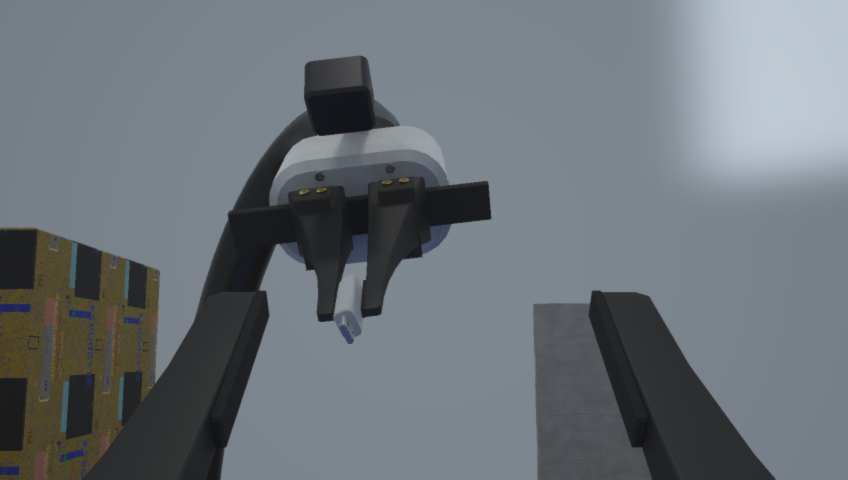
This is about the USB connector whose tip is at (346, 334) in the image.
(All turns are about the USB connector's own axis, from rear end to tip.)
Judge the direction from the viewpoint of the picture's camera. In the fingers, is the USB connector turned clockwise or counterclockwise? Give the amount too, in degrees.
17° counterclockwise
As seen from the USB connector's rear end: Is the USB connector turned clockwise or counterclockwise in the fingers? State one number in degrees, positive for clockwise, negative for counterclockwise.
17
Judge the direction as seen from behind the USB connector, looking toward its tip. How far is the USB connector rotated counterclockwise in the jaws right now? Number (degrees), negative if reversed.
-17
